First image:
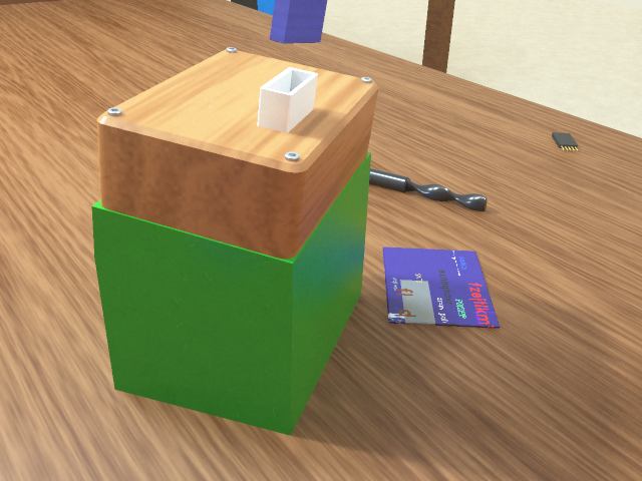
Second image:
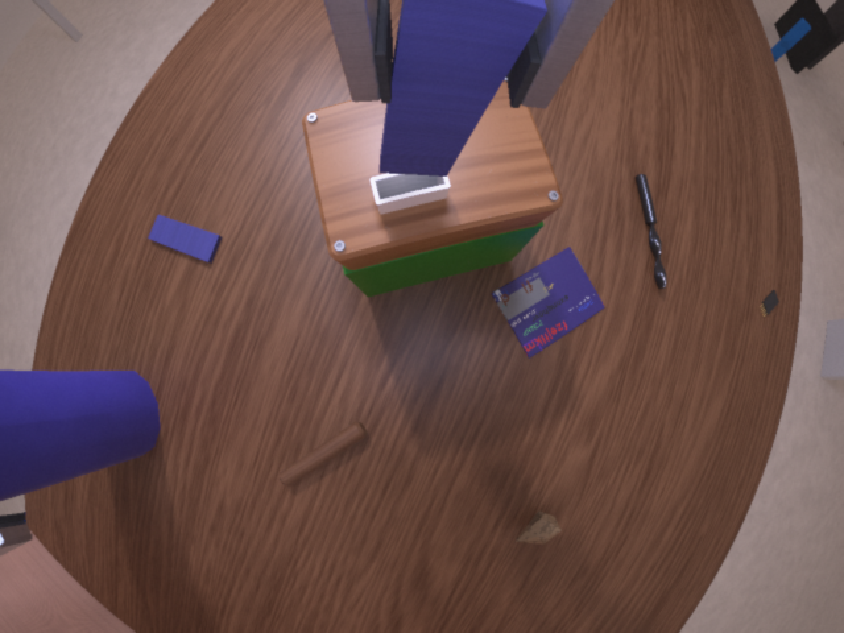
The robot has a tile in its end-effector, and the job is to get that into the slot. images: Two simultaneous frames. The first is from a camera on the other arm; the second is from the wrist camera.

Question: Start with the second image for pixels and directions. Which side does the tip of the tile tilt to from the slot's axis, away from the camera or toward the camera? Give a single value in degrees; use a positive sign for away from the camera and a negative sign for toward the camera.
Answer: -2
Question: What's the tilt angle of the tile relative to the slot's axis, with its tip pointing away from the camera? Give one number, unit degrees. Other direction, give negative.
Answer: -2
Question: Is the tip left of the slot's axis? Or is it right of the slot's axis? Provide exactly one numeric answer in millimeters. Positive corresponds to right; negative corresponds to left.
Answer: 1.2
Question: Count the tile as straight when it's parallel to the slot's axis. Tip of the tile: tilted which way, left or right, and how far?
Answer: 8° to the left
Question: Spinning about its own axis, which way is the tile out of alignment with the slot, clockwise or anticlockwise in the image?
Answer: It's out clockwise.
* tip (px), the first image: x=295, y=41
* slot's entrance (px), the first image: x=290, y=80
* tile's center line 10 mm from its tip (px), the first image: x=300, y=10
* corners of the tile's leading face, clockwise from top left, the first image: x=269, y=39, x=306, y=39, x=320, y=42, x=283, y=43
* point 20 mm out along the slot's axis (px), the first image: x=296, y=20
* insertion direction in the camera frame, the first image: [-0.13, 0.85, 0.51]
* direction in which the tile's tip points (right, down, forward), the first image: [-0.17, 0.91, 0.39]
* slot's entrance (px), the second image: x=410, y=182
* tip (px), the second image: x=413, y=167
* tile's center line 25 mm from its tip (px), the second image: x=425, y=130
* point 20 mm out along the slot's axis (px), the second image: x=409, y=160
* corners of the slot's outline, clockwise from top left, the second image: x=374, y=180, x=439, y=165, x=445, y=184, x=379, y=199
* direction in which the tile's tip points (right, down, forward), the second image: [-0.14, 0.03, 0.99]
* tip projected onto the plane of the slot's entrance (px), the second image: x=413, y=181
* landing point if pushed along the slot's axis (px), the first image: x=291, y=79
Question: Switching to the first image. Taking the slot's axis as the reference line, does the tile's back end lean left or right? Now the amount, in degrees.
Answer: right, 3°
